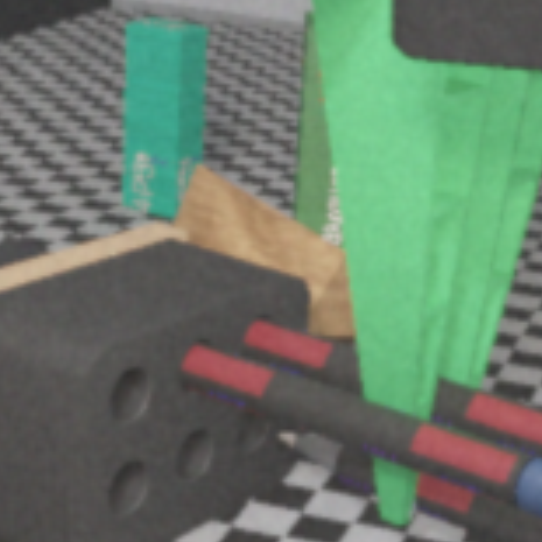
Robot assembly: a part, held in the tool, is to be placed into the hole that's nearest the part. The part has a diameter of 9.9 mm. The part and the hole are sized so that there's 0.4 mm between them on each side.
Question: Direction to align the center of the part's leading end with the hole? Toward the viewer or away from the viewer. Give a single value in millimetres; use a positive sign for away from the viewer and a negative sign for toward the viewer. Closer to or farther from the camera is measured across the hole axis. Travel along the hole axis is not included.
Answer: 0.1

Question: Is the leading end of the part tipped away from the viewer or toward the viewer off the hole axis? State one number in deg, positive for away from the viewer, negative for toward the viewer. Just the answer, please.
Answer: 0

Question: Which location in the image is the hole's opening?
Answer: [254, 425]

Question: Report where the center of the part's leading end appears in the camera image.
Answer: [280, 435]

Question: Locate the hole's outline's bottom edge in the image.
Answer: [246, 449]

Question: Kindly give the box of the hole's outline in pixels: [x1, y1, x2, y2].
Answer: [239, 402, 270, 449]

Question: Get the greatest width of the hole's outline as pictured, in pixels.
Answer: 50

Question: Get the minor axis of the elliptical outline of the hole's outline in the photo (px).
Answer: 27

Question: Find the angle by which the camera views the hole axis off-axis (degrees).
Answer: 57

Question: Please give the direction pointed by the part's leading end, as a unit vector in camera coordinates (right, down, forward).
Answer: [-0.84, -0.27, 0.46]

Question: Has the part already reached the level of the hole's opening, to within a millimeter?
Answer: No

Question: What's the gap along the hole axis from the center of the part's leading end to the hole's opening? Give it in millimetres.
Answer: 7.1 mm

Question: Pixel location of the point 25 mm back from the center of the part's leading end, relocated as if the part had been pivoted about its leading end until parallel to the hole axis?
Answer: [377, 471]

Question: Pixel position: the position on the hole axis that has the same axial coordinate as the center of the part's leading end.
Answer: [280, 435]

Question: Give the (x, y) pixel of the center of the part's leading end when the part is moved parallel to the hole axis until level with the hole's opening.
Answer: [254, 425]
